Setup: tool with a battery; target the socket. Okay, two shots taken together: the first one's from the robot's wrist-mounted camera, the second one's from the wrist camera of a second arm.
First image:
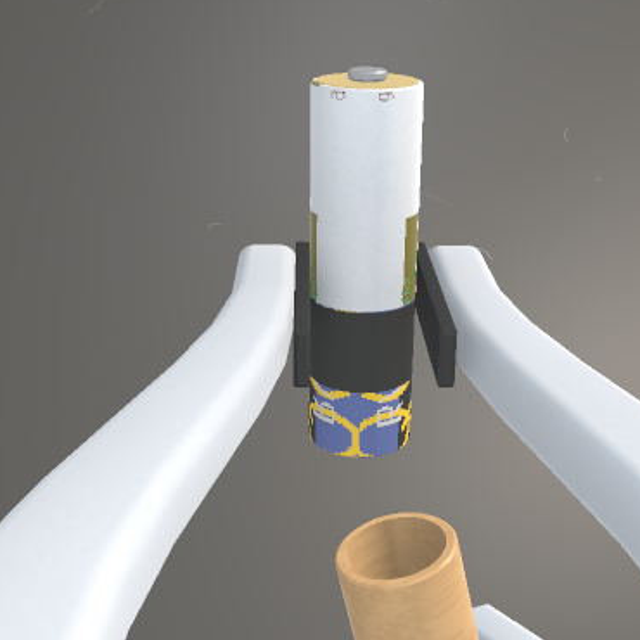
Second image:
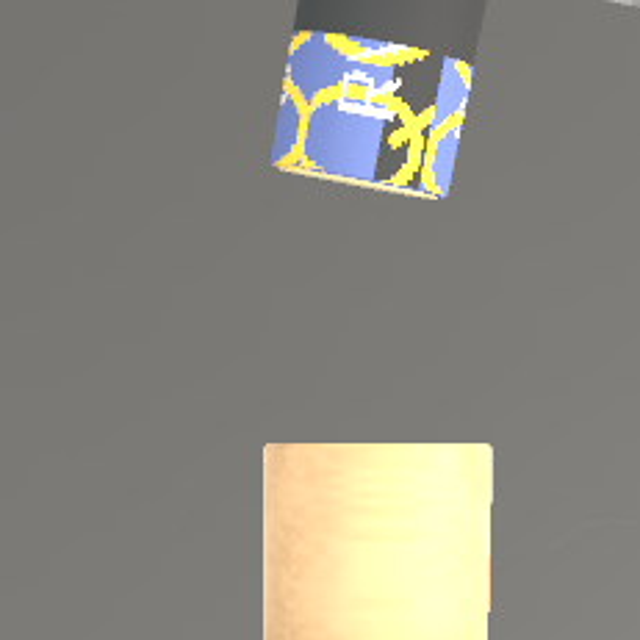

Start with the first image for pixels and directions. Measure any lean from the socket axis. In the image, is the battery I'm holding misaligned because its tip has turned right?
No

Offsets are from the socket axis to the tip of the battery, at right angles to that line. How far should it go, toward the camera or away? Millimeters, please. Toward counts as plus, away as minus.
-1 mm

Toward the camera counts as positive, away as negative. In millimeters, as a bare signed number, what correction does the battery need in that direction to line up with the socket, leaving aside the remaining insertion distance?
-1

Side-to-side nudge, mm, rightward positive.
1 mm

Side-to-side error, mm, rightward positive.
-1 mm
